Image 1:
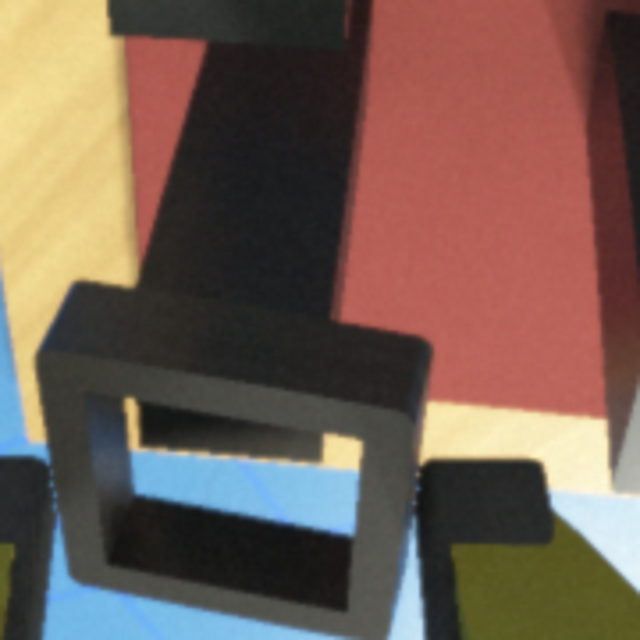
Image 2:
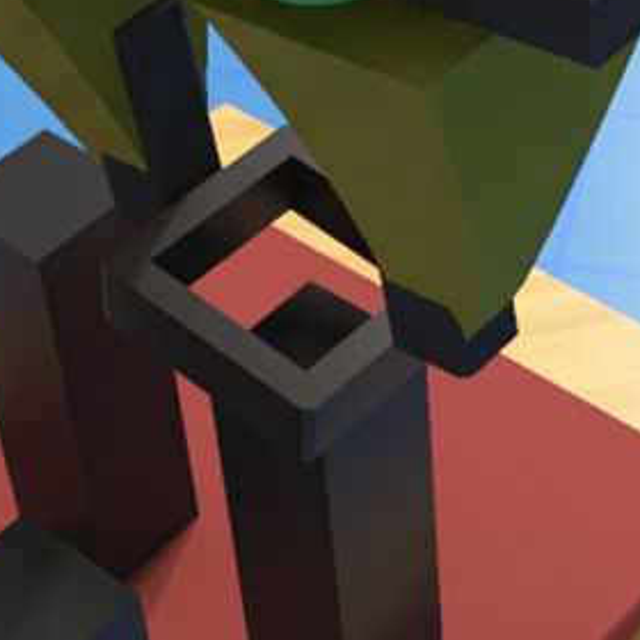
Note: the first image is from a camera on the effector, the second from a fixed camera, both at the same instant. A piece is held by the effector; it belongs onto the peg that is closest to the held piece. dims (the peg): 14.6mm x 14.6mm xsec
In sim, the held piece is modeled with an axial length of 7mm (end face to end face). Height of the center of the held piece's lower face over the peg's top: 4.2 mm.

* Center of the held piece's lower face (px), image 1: [249, 432]
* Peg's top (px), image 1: [229, 389]
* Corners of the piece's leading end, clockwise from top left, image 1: [68, 273], [436, 335], [406, 572], [98, 512]
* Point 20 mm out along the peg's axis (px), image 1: [189, 599]
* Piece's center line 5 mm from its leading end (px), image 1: [231, 482]
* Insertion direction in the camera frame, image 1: [0.10, -0.79, 0.61]
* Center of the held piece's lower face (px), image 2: [296, 313]
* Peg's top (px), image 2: [315, 355]
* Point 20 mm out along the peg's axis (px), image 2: [298, 194]
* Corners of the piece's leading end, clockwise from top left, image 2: [99, 317], [288, 175], [489, 309], [306, 468]
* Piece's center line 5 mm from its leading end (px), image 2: [298, 276]
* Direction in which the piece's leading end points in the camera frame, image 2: [-0.08, 0.67, 0.74]
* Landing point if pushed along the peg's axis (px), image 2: [300, 345]
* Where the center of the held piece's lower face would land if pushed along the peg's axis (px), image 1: [256, 392]
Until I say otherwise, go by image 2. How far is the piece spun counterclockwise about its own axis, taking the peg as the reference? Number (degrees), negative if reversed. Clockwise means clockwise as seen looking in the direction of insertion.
0.0
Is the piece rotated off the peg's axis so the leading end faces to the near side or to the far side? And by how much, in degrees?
4.7° to the far side
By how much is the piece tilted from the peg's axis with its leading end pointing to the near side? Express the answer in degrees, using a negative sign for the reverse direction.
-4.7
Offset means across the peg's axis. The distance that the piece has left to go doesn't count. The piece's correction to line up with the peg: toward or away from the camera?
Toward
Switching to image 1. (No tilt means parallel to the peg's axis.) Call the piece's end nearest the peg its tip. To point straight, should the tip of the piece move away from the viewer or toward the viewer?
away
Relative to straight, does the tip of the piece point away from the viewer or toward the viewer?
toward
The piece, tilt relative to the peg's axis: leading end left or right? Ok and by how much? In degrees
7.1° right
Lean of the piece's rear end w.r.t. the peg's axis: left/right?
Left
